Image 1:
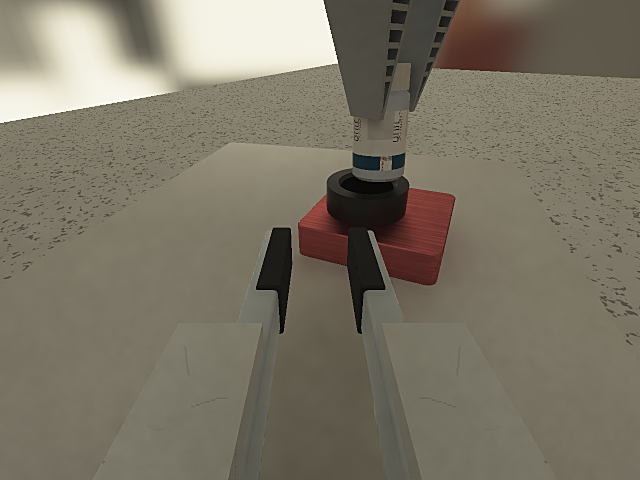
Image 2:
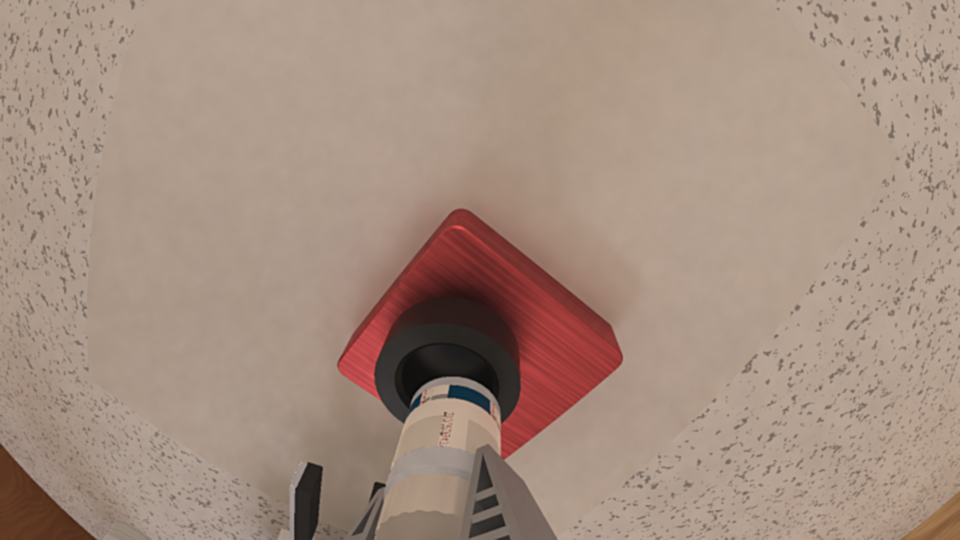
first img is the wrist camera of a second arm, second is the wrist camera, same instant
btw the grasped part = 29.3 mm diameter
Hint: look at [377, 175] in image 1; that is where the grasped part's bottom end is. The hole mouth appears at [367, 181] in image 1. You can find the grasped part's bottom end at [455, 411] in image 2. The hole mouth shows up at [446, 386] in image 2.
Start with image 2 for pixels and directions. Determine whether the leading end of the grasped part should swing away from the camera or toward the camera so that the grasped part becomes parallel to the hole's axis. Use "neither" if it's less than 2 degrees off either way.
Toward

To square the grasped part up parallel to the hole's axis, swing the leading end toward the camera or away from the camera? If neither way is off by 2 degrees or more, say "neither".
Toward

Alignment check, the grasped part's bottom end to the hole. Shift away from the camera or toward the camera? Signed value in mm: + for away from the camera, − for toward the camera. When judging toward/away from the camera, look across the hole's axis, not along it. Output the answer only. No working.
-5.4

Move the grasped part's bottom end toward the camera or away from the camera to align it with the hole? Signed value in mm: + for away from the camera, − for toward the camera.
-5.4

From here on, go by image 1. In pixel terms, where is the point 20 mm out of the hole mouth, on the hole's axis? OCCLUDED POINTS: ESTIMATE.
[369, 148]

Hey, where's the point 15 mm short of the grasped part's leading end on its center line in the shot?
[378, 149]

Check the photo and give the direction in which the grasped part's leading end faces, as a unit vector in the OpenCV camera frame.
[0.04, 0.90, 0.44]

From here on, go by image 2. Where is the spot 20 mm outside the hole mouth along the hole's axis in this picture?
[438, 428]

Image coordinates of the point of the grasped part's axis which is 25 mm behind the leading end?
[447, 461]

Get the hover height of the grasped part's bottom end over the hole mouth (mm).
5.7

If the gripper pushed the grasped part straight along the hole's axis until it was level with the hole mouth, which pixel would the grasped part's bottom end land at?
[457, 400]

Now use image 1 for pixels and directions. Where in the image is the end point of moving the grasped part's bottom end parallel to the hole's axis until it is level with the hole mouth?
[376, 185]

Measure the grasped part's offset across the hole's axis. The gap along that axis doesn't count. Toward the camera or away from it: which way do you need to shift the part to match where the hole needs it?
Away

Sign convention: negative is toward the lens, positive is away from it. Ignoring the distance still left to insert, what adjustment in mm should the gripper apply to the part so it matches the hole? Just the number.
4.0

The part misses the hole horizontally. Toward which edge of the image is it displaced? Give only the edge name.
right
